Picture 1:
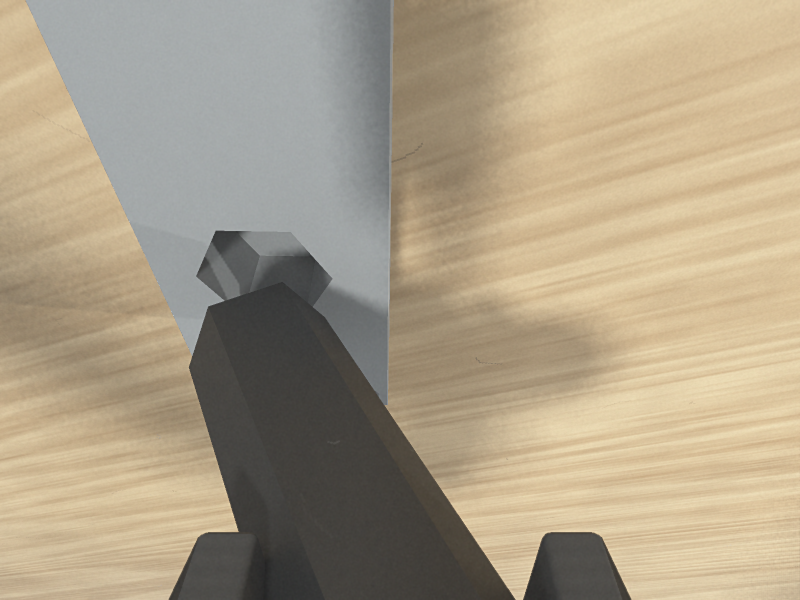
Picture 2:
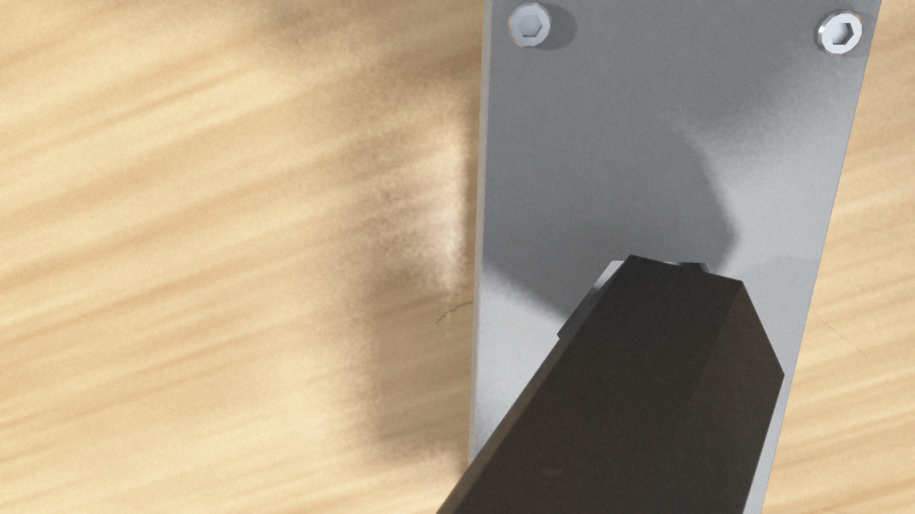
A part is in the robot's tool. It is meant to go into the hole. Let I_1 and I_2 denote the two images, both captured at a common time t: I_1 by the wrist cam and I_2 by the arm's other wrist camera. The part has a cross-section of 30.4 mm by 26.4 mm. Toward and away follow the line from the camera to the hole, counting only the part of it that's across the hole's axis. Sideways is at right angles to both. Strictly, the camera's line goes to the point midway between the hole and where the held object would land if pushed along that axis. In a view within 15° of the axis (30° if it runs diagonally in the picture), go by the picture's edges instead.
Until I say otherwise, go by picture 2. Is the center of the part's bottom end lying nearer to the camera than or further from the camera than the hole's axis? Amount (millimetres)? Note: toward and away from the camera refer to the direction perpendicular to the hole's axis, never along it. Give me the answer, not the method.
5.8 mm nearer
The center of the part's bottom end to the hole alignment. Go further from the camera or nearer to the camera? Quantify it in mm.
5.8 mm further
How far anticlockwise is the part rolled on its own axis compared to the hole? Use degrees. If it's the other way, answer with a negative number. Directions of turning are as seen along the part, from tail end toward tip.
1
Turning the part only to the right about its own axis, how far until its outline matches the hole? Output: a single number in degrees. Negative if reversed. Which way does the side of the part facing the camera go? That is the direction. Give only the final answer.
1
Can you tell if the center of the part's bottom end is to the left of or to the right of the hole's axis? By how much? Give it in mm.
2.7 mm right
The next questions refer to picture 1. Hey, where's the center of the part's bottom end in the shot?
(260, 340)
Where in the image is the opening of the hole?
(264, 277)
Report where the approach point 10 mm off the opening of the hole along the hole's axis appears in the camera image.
(255, 310)
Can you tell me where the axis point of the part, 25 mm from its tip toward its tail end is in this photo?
(299, 422)
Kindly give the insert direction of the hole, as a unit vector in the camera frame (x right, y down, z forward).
[0.00, -0.73, 0.68]
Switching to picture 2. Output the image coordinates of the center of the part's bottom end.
(674, 343)
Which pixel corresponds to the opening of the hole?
(650, 336)
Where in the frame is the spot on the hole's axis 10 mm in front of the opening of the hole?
(665, 369)
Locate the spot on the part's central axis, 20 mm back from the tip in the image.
(629, 432)
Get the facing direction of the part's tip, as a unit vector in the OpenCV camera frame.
[0.48, -0.47, 0.74]
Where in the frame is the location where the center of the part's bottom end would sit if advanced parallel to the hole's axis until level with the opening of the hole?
(653, 301)
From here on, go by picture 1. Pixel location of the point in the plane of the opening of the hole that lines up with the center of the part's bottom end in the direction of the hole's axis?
(270, 297)
